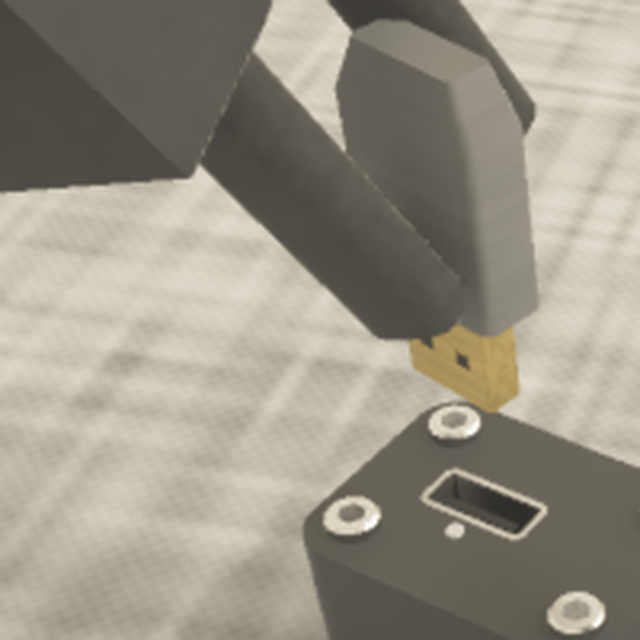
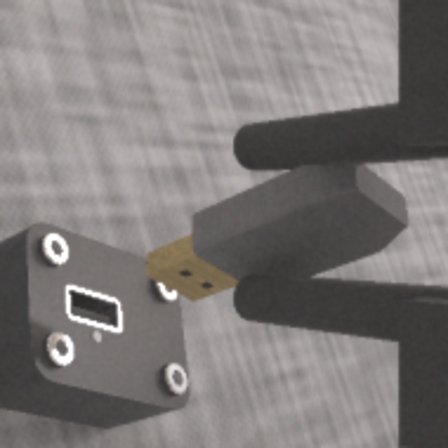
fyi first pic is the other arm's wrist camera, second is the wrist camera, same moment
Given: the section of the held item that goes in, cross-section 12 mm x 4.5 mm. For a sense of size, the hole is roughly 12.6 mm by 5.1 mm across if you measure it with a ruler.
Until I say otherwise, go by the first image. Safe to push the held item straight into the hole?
No. Turn the held item 9° counterclockwise, as seen from its rear end. Then guide it straight in.
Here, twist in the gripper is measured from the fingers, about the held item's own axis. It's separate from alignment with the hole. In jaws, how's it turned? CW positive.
+26°
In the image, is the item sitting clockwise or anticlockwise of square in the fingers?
clockwise
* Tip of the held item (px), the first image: (466, 382)
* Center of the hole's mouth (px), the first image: (484, 504)
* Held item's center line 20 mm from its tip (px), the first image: (444, 226)
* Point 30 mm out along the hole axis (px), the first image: (454, 292)
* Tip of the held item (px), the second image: (169, 277)
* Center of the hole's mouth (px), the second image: (94, 308)
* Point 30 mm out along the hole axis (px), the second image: (227, 255)
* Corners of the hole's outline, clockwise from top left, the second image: (68, 288), (117, 303), (119, 329), (69, 315)
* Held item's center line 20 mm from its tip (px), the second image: (268, 238)
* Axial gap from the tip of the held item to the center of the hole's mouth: 18.0 mm
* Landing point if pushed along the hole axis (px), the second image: (93, 308)
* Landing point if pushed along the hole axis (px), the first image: (483, 503)
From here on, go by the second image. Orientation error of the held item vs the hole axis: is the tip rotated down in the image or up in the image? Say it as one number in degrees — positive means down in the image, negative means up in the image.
0
